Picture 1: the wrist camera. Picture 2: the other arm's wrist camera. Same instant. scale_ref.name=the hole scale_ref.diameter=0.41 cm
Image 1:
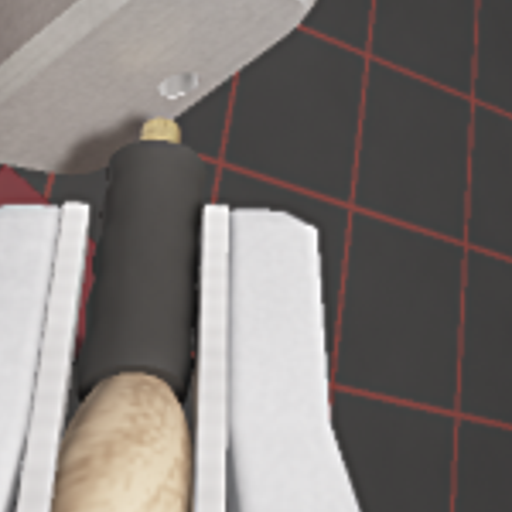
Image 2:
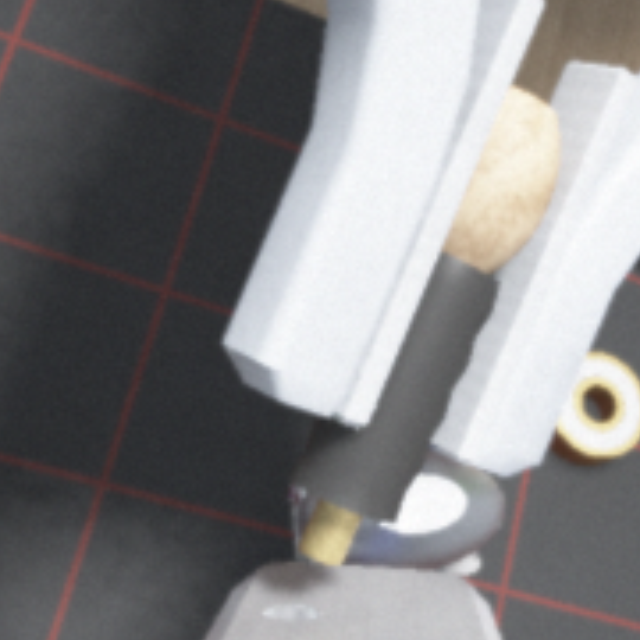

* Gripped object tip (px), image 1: (160, 129)
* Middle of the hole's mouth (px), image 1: (179, 84)
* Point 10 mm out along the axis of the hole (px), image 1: (200, 179)
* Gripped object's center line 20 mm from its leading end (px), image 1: (139, 330)
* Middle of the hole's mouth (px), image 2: (292, 612)
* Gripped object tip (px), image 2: (318, 556)
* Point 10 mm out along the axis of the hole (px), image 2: (302, 482)
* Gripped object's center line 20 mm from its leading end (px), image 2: (424, 321)
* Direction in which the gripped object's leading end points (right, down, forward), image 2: [-0.41, 0.91, 0.02]
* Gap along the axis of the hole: 4.0 mm
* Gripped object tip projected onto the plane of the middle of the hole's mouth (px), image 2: (314, 606)
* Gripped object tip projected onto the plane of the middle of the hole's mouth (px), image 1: (153, 93)

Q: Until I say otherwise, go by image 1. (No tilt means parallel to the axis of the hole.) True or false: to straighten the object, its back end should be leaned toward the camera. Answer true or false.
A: false

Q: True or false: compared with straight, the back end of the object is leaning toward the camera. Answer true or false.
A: true

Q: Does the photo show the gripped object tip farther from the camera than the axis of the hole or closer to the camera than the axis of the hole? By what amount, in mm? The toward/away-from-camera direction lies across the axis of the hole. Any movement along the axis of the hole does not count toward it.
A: 0.3 mm farther

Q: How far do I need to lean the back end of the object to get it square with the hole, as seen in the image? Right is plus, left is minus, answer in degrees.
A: 14°

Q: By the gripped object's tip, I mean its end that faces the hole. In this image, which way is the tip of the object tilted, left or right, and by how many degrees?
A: Right, 14 degrees

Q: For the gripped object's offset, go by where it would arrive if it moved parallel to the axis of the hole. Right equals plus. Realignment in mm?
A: 2.7 mm
